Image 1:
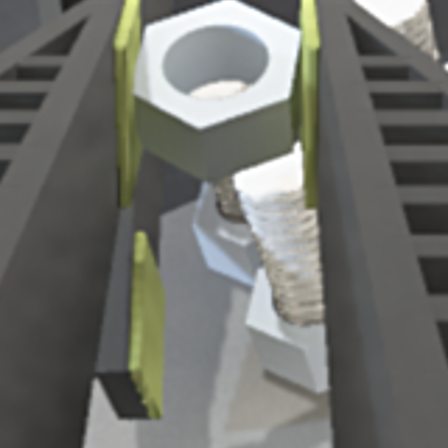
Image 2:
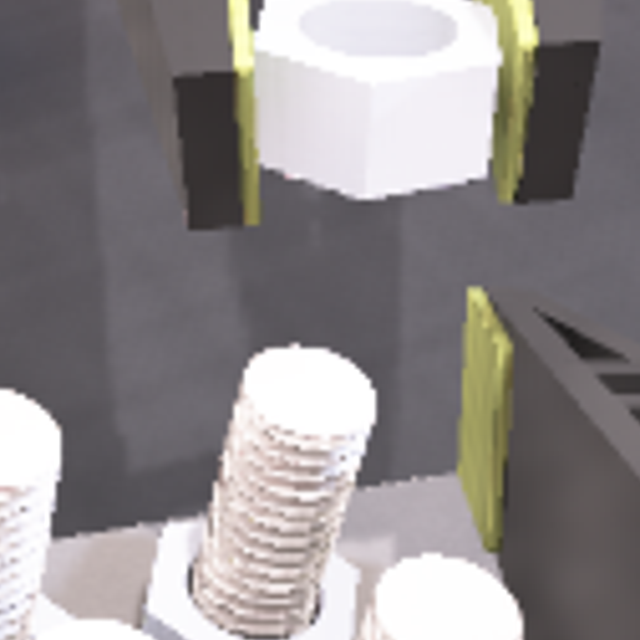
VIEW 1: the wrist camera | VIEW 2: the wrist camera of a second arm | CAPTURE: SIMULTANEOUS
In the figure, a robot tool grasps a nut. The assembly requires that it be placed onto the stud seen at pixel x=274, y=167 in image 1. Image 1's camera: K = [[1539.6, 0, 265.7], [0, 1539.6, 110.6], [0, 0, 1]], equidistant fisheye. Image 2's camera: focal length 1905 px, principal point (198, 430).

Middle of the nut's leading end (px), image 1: (224, 119)
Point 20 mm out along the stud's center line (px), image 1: (230, 28)
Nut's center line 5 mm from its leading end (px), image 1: (219, 85)
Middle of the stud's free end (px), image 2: (310, 387)
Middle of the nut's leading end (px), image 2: (370, 142)
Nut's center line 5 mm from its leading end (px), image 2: (375, 75)
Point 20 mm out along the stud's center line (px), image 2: (376, 153)
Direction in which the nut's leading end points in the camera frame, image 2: [-0.01, 0.83, 0.56]
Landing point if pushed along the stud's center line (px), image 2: (324, 311)
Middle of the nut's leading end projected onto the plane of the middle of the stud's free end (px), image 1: (259, 223)

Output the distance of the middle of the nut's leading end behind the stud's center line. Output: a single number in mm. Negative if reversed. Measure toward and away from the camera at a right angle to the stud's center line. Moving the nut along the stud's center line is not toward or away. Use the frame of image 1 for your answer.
-8.5

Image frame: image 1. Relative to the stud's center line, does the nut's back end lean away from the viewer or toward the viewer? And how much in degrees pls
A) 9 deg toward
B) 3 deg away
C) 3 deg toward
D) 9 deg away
A

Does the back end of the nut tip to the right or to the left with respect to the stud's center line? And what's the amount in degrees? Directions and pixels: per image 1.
7 deg right

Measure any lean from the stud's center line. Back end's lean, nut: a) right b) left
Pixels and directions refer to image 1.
a

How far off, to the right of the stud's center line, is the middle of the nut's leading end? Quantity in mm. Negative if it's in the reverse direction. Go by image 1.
-3.6

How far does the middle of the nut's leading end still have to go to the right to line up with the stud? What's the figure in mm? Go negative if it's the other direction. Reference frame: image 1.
3.6
